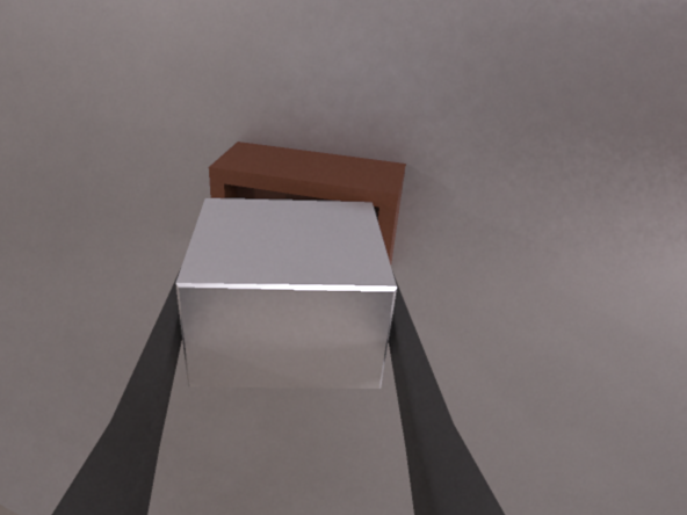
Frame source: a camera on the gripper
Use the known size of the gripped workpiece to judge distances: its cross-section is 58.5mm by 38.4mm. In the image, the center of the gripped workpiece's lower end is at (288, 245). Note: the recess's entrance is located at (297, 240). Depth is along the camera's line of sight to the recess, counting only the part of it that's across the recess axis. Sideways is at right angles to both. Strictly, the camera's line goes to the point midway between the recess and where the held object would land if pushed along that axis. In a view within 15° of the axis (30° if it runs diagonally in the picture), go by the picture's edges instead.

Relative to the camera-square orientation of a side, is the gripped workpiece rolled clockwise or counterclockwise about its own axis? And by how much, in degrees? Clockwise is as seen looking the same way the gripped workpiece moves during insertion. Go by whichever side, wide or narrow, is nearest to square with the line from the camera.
0 degrees
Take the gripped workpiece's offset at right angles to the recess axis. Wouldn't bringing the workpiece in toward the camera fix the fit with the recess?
No
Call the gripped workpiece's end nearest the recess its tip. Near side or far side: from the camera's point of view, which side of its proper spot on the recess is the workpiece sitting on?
Near side
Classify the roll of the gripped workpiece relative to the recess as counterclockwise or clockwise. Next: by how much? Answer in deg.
0 degrees
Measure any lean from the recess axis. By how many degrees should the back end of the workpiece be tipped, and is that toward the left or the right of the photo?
15°, toward the left.
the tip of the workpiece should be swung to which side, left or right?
right
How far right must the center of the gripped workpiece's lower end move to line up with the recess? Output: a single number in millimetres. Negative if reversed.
2
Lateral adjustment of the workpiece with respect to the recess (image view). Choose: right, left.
Right
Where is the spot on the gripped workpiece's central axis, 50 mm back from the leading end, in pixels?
(286, 337)
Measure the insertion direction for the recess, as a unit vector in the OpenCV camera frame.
[0.25, -0.48, 0.84]
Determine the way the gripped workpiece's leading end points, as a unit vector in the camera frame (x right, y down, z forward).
[-0.02, -0.51, 0.86]
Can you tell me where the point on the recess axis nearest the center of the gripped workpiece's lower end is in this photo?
(290, 253)
